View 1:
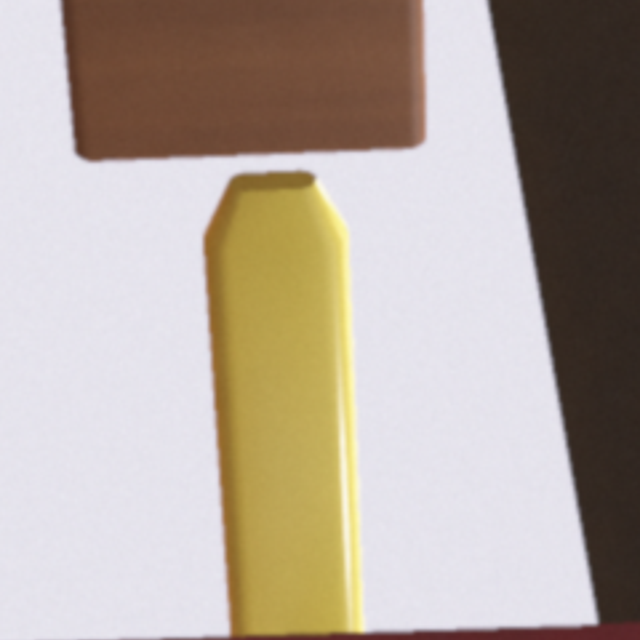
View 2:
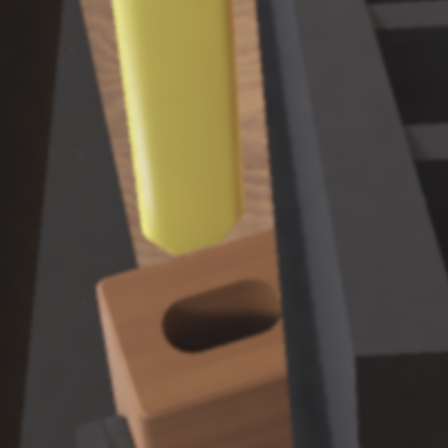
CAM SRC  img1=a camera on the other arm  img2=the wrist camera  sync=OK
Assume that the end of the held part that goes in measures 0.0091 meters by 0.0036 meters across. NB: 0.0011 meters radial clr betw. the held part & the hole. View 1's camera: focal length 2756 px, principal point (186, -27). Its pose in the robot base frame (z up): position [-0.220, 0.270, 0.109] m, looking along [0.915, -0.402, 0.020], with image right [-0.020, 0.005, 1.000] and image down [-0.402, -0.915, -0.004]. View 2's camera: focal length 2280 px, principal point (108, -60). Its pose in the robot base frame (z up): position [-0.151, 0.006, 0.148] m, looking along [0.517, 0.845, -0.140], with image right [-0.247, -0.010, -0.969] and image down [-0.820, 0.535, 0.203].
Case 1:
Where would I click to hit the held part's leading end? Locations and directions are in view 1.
(272, 180)

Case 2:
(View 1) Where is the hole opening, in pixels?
(250, 92)

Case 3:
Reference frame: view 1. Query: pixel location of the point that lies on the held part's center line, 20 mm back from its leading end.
(286, 438)

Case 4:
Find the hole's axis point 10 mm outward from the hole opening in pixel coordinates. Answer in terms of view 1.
(258, 233)

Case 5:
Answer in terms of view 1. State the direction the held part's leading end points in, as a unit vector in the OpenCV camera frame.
[-0.06, -0.87, -0.48]

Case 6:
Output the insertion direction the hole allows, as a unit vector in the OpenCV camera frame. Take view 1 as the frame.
[-0.06, -0.87, -0.48]

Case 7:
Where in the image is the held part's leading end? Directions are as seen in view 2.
(195, 238)

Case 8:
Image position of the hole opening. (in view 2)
(222, 316)

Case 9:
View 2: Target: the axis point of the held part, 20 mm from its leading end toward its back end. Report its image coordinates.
(184, 119)

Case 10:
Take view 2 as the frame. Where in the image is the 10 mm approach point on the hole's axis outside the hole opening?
(218, 263)

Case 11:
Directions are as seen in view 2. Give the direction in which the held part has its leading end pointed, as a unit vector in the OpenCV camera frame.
[0.08, 0.59, 0.80]

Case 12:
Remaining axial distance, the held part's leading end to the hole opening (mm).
9 mm

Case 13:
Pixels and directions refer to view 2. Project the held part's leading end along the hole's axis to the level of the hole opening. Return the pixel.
(200, 284)

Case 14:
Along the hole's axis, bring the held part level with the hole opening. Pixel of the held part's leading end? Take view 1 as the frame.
(265, 60)

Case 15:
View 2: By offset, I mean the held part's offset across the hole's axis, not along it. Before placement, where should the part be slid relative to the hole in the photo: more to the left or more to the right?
It should be slid more to the right.

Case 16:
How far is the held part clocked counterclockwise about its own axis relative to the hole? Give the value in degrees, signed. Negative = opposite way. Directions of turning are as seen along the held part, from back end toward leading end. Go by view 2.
0

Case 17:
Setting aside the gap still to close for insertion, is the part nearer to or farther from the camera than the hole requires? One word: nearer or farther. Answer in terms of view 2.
farther

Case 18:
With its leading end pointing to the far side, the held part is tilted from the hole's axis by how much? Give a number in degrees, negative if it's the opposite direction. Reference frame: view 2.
0

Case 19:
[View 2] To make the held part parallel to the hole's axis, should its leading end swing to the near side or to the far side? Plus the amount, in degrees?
0°
